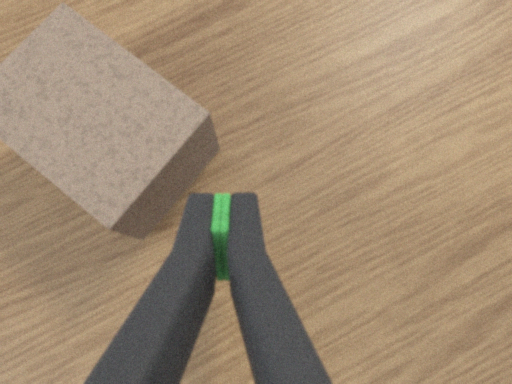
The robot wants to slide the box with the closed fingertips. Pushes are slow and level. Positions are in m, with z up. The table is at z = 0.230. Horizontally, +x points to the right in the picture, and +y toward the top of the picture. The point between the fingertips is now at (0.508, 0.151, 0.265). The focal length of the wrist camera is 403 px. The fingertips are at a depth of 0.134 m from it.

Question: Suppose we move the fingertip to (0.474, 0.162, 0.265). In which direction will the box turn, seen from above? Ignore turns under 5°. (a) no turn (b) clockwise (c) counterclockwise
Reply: b

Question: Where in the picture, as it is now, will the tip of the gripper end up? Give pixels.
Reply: (125, 185)

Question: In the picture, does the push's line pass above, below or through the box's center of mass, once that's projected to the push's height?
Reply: Below it
